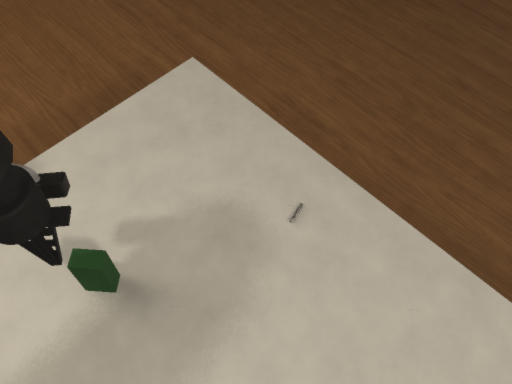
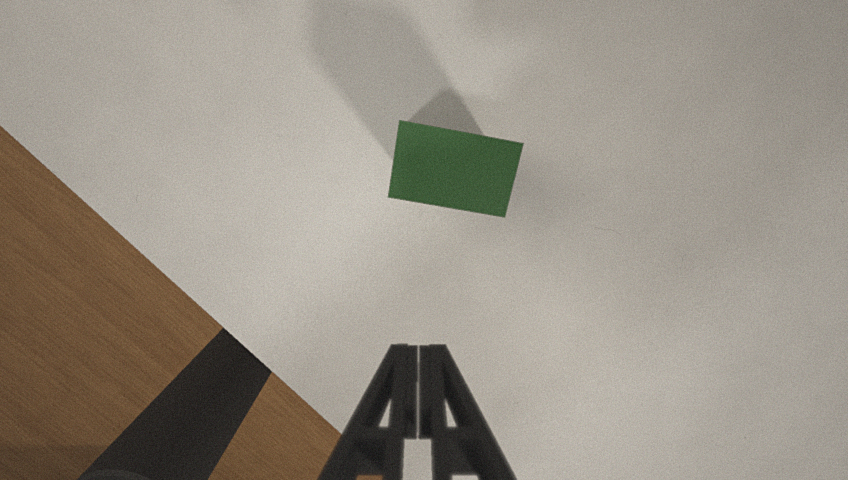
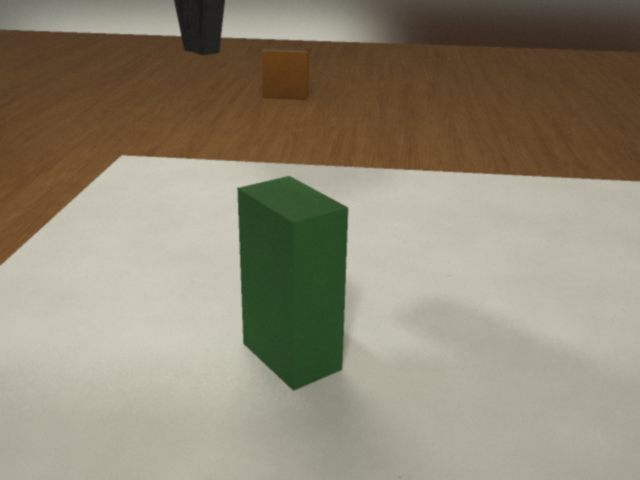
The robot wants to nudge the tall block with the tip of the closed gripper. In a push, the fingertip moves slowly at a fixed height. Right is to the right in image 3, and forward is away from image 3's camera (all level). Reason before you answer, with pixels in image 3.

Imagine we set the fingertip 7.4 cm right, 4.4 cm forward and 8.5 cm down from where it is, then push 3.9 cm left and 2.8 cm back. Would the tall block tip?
Center of mass: (291, 281)
Path: (368, 205) to (290, 227)
The push is 7.5 cm up, and the edge of the base is 1.5 cm past the center of mass.
Tipping takes table friction over about 0.2, and most tables have more.
Answer: Yes.
